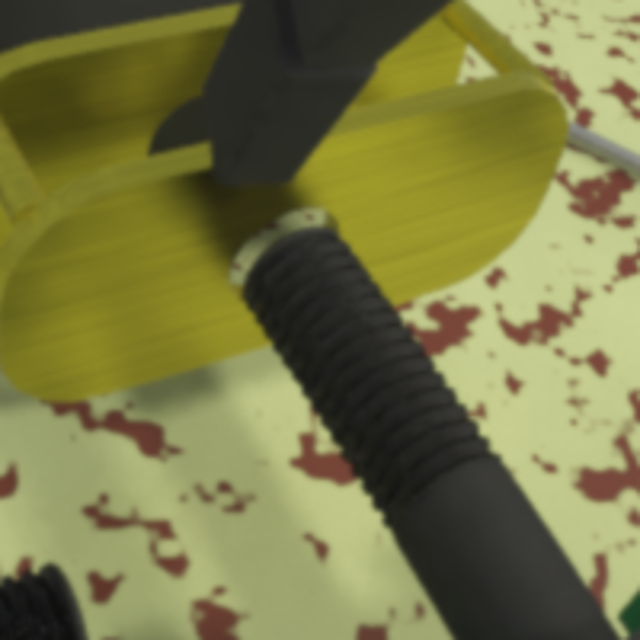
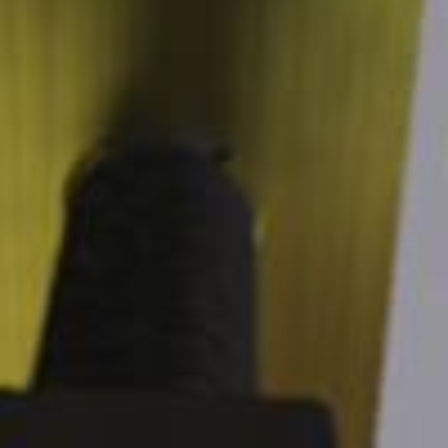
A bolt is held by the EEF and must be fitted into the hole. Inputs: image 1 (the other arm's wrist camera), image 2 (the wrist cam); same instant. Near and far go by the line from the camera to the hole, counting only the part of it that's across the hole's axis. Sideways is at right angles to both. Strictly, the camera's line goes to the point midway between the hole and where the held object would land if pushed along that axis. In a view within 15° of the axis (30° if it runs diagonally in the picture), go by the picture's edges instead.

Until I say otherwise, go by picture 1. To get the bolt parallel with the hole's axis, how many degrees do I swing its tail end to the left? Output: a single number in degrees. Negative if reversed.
0

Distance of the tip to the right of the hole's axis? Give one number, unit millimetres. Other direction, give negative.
-0.1
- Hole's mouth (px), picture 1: (285, 258)
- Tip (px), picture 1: (291, 267)
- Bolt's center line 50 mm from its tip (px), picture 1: (496, 576)
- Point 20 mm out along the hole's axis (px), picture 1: (362, 367)
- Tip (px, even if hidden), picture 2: (159, 227)
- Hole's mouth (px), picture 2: (160, 218)
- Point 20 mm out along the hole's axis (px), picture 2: (148, 343)
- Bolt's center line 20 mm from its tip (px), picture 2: (147, 353)
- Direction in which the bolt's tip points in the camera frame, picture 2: [-0.04, -0.52, 0.85]
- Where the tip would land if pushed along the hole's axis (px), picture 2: (160, 217)
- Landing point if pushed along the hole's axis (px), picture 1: (284, 258)
